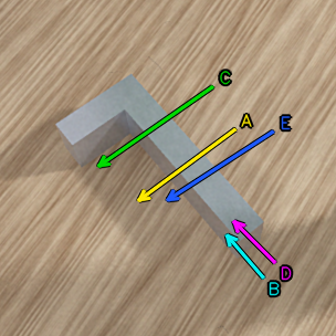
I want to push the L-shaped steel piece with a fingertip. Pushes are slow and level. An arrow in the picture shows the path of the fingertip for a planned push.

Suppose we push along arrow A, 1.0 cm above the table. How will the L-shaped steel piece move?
It slides, and turns clockwise by about 45° (seen from above).
